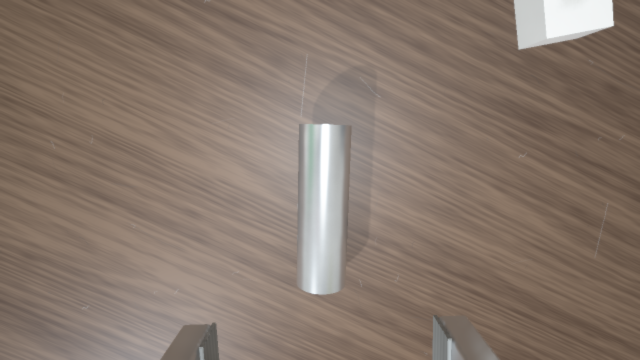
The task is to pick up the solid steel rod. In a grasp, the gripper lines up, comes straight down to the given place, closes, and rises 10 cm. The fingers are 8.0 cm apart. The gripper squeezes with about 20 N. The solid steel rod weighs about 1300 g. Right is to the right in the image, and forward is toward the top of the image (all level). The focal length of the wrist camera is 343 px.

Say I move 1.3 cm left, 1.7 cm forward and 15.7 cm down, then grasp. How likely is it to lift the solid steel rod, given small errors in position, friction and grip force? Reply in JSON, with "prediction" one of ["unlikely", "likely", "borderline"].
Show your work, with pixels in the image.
Open fingertips: (256, 206) and (354, 203)
Their height above the table: 1.4 cm
Way in: clear.
The fingers overlap it by 2.6 cm from their tips.
Width at the pads: 4.0 cm
Once gripped, the pads press on it head-on.
Weight: about 1300 g
Center of mass: (323, 206), 0.1 cm horizontally from the middle of where it's gripped
The pads can hold that.
Answer: {"prediction": "likely"}

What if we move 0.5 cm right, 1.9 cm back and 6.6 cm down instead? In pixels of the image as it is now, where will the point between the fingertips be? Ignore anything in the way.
(332, 301)

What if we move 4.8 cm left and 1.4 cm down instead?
(208, 321)

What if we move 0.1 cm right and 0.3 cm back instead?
(327, 350)

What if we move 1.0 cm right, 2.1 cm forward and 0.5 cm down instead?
(350, 282)

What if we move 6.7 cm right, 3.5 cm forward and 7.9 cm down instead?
(436, 204)

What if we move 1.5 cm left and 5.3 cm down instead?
(294, 279)
